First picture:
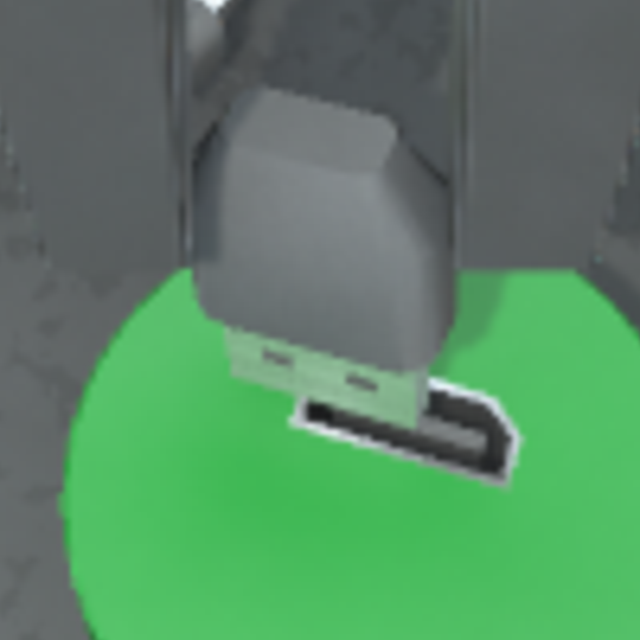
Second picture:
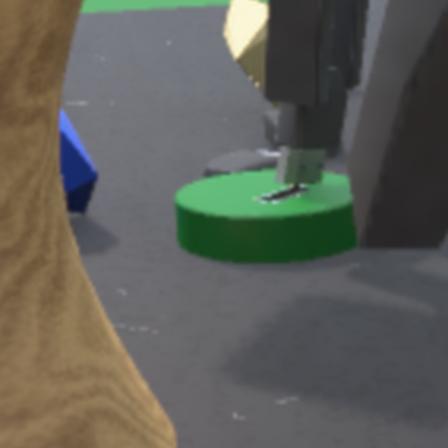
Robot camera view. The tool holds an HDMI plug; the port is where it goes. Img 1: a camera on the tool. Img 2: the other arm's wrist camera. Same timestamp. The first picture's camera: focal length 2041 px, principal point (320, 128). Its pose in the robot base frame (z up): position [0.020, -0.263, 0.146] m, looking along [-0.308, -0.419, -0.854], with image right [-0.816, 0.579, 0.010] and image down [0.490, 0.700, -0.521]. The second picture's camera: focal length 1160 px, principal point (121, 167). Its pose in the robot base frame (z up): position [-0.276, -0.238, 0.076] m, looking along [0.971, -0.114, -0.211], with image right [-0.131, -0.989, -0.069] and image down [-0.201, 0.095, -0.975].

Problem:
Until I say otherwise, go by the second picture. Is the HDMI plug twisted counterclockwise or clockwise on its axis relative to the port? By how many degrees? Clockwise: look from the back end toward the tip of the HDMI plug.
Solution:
Clockwise, 4°
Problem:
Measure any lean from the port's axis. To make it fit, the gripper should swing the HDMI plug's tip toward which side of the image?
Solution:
Right
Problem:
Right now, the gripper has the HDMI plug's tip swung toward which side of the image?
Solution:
Left
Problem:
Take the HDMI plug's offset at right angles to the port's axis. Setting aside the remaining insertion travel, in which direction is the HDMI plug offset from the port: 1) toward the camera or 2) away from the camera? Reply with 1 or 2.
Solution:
2
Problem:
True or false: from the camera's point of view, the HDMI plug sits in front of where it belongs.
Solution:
False
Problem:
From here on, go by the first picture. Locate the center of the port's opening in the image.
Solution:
(410, 416)
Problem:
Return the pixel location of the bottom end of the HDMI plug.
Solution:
(334, 380)
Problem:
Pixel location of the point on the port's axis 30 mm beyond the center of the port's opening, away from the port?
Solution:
(434, 212)
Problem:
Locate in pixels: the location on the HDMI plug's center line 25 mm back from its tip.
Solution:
(310, 150)
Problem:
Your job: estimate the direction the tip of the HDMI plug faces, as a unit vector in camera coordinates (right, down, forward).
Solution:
[0.07, 0.66, 0.75]
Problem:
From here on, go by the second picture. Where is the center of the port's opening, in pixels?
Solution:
(285, 194)
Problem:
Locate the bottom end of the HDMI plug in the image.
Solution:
(301, 182)
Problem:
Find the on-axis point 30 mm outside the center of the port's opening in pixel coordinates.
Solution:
(280, 65)
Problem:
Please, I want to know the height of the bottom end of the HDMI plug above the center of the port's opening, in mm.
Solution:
1.7 mm
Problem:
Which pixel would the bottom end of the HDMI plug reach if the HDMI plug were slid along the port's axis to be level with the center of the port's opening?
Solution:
(301, 189)
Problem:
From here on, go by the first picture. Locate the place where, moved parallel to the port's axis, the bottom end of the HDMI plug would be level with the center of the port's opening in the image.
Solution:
(334, 389)
